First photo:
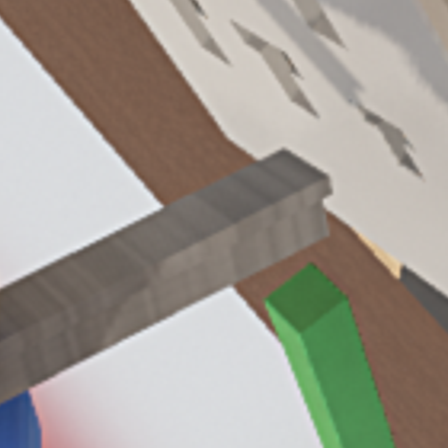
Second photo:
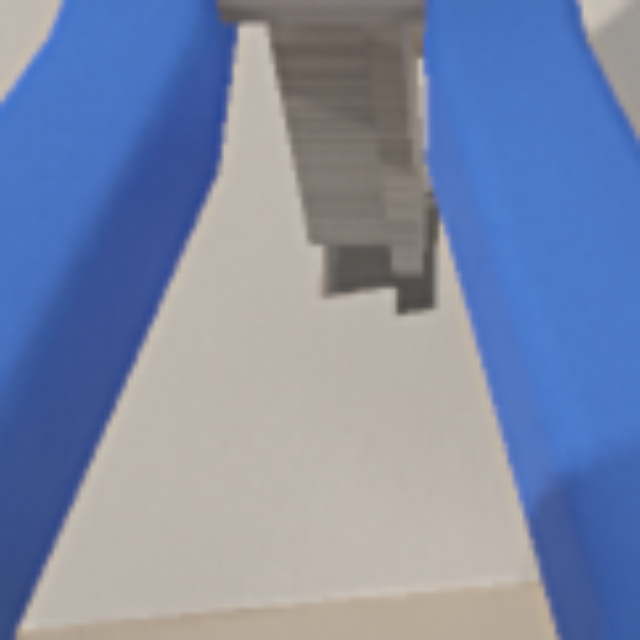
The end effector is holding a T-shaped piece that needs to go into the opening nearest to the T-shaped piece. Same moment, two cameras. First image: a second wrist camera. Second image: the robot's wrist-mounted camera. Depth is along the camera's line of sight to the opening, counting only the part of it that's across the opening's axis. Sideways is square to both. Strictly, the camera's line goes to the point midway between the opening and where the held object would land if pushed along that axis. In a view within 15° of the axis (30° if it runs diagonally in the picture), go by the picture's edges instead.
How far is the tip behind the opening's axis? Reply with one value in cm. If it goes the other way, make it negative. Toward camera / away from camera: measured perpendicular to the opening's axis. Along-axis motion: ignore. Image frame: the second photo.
-0.36

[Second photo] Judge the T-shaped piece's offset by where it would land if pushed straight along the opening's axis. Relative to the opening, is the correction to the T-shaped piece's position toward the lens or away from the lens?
Away from the lens

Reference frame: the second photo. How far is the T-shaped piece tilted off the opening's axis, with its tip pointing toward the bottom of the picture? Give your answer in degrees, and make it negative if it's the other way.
13

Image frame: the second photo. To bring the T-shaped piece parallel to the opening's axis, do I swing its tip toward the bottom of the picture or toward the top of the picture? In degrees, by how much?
up, 13 deg

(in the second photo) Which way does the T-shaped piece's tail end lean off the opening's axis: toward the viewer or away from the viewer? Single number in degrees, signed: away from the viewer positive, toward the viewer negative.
-17

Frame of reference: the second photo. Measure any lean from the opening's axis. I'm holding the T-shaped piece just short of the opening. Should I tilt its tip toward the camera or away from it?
Toward the camera.
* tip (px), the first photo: (312, 195)
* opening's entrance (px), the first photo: (393, 144)
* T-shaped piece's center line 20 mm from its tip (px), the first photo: (143, 280)
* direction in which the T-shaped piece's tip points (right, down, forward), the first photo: [0.86, -0.44, 0.26]
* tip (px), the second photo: (367, 220)
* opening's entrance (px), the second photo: (380, 257)
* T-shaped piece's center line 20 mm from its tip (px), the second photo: (352, 110)
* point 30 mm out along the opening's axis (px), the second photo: (195, 97)
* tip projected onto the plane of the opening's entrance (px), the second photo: (424, 270)
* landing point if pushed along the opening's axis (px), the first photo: (387, 126)
